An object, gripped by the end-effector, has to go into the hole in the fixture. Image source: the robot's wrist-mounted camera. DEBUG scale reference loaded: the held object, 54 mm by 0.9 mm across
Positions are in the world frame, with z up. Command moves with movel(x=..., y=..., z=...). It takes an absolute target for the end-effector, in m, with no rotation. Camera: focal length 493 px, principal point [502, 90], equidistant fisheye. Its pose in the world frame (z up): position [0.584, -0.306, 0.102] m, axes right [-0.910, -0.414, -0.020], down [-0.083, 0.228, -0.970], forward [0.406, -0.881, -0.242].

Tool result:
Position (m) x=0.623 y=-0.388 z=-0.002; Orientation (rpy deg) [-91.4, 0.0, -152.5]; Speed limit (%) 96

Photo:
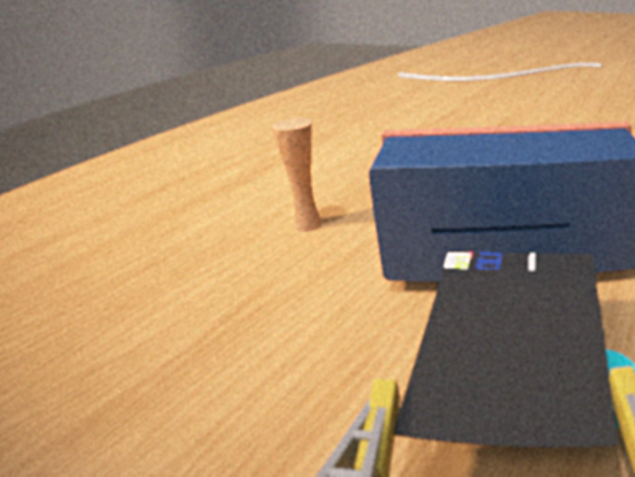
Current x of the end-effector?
0.623 m
